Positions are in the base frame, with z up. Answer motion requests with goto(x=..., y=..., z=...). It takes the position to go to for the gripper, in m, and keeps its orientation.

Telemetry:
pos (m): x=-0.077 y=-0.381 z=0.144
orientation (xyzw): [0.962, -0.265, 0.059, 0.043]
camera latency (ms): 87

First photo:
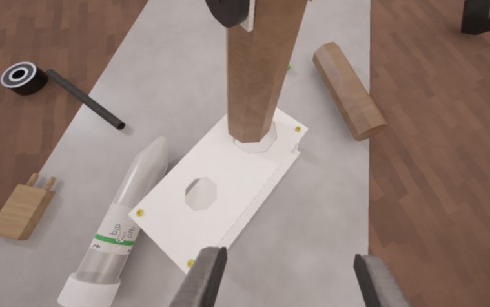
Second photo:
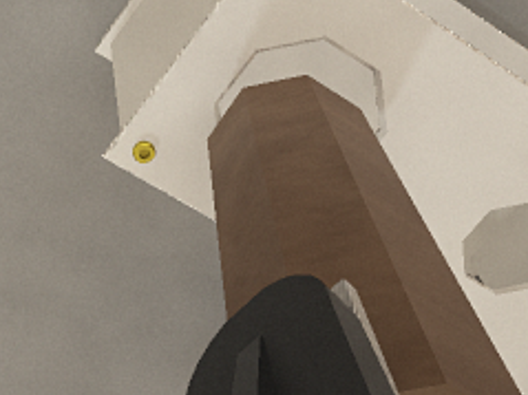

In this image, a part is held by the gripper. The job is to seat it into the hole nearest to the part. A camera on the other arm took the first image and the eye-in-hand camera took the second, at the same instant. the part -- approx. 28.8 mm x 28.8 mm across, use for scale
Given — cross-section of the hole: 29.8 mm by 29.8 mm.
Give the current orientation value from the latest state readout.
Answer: [0.962, -0.265, 0.059, 0.043]
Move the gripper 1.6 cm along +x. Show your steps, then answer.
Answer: Now at x=-0.077 y=-0.381 z=0.144
Move by x=0.016 y=0.000 z=0.000
x: -0.077 + 0.016 = -0.061
y: -0.381 + 0.000 = -0.381
z: 0.144 + 0.000 = 0.144
Final answer: goto(x=-0.061, y=-0.381, z=0.144)
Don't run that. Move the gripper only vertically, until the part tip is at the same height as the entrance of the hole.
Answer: goto(x=-0.077, y=-0.381, z=0.139)
